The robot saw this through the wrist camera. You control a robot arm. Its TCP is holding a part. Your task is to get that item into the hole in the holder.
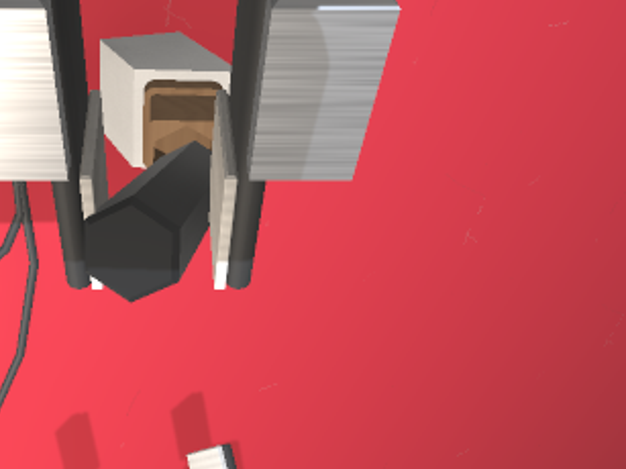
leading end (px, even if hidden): [193, 176]
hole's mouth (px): [184, 159]
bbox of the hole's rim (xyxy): [153, 127, 217, 189]
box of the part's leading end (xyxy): [165, 146, 222, 206]
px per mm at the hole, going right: 3.6
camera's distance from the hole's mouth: 18.8 cm
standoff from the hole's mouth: 26.8 mm
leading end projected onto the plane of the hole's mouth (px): [189, 130]
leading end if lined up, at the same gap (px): [188, 208]
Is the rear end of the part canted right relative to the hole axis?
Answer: no
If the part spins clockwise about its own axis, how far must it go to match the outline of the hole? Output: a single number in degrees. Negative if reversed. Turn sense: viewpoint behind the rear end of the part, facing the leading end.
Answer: 2
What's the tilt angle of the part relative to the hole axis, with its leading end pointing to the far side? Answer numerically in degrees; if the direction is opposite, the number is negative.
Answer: 17
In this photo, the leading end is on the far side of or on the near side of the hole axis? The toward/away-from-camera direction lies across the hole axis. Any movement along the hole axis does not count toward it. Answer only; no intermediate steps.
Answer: near side
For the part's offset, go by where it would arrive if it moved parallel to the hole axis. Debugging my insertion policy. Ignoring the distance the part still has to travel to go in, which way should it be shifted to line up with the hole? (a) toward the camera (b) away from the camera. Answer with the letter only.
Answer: b
